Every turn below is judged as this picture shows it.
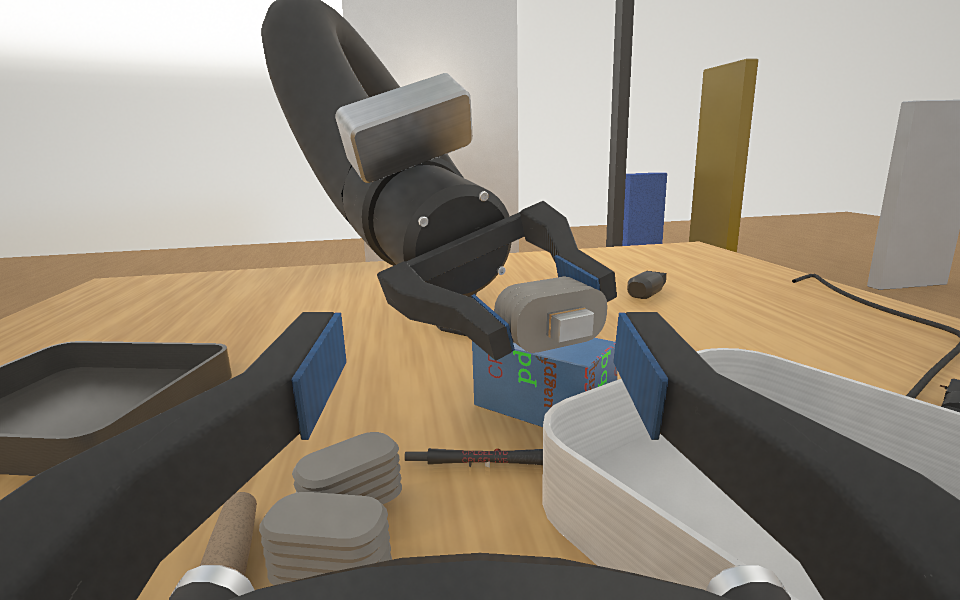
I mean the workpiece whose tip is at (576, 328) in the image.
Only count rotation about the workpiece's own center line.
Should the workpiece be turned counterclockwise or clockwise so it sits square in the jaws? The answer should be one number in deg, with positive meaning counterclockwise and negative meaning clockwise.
17
